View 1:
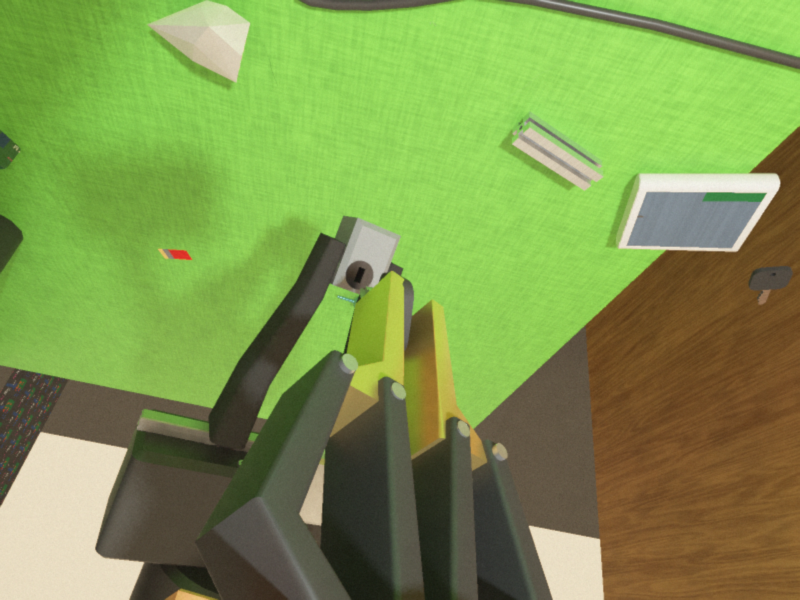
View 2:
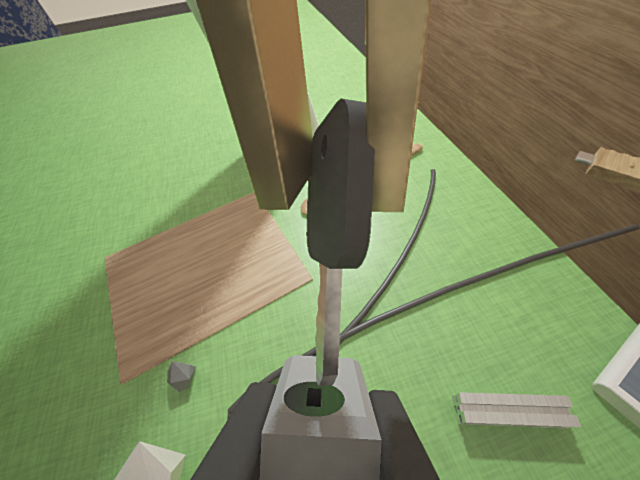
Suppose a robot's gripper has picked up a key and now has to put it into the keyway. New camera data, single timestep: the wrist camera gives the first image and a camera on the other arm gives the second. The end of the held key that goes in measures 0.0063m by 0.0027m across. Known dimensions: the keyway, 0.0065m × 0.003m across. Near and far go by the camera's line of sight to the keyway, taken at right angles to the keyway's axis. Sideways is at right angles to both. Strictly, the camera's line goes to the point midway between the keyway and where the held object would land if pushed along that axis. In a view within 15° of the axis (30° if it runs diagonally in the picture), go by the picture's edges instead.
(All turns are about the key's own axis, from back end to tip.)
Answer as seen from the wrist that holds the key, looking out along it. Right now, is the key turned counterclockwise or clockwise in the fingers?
counterclockwise

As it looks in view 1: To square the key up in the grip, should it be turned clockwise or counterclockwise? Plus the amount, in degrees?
clockwise, 29°

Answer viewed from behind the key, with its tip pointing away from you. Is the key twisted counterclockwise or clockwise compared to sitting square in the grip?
counterclockwise

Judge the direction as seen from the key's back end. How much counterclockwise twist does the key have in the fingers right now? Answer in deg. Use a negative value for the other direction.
29

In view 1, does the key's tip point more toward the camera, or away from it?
away
